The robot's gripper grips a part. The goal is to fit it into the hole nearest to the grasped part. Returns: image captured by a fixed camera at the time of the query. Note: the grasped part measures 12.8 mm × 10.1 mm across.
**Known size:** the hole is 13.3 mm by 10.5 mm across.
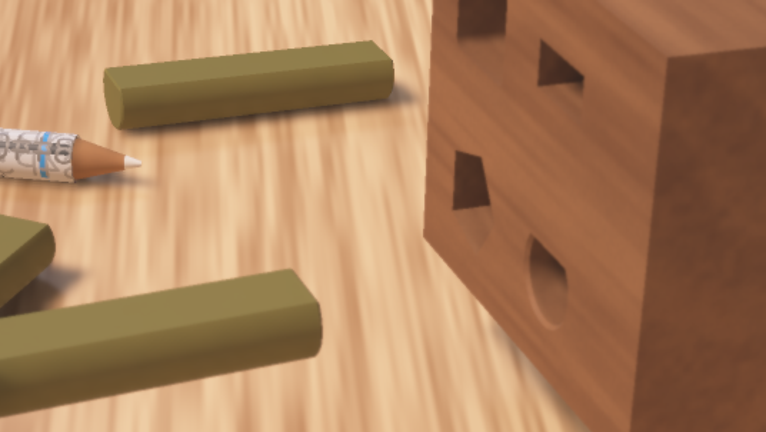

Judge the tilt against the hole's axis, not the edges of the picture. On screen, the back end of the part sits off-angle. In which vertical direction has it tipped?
Down
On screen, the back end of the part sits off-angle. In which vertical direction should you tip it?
Up
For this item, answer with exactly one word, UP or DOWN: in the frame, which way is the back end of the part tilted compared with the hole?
DOWN
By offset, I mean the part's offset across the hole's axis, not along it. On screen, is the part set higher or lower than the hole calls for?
higher
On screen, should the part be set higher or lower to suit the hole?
lower
